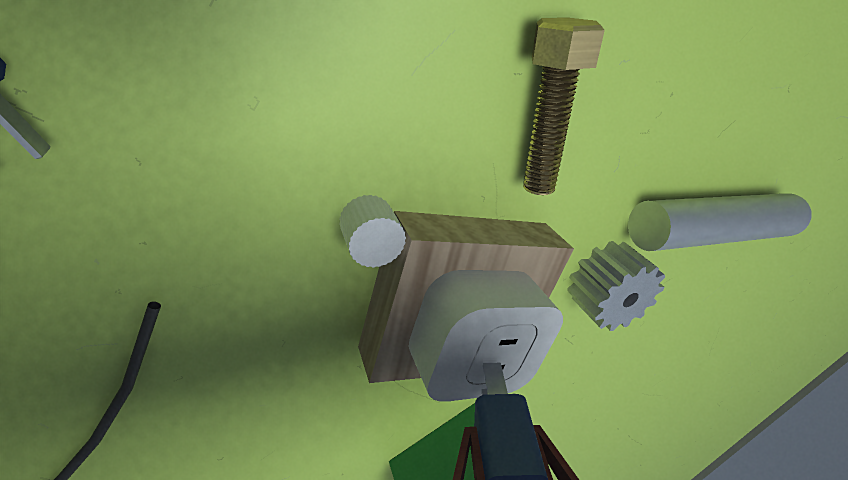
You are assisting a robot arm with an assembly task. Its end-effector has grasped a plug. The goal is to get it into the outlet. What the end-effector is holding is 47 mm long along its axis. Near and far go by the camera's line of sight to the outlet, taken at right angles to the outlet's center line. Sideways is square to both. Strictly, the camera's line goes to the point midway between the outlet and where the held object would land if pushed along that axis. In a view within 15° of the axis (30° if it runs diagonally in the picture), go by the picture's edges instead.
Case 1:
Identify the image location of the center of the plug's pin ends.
[490, 376]
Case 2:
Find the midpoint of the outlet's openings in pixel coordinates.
[502, 355]
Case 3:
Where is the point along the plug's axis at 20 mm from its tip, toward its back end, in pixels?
[499, 423]
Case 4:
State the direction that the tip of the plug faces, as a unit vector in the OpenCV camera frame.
[-0.01, -0.47, 0.88]
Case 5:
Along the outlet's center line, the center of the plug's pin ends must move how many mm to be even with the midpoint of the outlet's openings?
1.8 mm
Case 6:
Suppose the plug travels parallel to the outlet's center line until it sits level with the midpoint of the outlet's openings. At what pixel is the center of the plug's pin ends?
[488, 372]
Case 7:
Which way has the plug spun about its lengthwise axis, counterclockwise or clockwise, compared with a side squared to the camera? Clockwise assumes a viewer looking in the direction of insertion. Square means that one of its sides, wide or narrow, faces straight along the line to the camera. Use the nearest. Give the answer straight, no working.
clockwise
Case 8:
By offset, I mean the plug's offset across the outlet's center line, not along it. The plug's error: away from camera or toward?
Away from the camera.
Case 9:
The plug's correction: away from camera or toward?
Toward the camera.
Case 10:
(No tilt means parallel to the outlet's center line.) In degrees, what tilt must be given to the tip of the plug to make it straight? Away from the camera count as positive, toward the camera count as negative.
-14°
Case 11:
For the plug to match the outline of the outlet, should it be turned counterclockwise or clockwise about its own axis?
clockwise
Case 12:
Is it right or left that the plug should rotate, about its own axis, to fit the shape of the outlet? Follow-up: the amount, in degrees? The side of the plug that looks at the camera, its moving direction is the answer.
17° right
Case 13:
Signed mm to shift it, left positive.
-7.6 mm
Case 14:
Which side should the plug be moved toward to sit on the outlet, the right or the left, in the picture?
right
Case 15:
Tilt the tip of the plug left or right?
Left
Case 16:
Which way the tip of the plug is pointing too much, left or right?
It points too much to the right.
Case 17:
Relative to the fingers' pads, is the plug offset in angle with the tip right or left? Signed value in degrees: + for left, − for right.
0
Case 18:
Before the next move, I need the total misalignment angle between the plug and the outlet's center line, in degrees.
20
